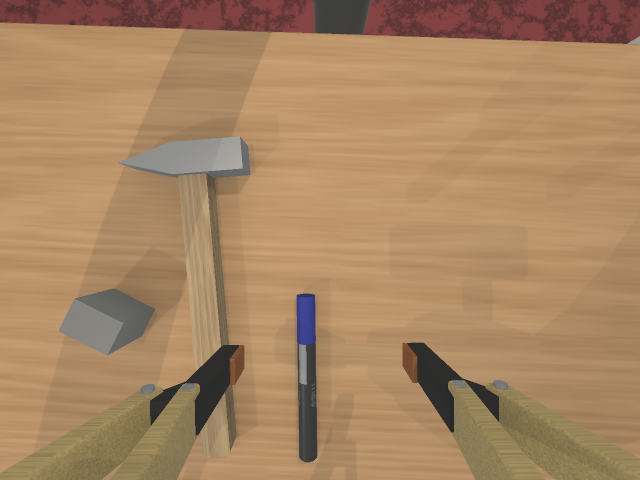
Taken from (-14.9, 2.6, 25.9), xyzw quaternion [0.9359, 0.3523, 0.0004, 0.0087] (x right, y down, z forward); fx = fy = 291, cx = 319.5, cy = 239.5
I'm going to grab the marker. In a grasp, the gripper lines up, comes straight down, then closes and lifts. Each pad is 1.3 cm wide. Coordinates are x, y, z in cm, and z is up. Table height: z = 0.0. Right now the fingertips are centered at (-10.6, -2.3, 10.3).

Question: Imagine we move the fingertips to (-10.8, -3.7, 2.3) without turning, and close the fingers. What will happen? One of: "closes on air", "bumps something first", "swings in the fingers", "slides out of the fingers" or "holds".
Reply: closes on air

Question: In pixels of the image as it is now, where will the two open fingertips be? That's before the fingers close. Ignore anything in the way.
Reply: (257, 326) and (361, 325)
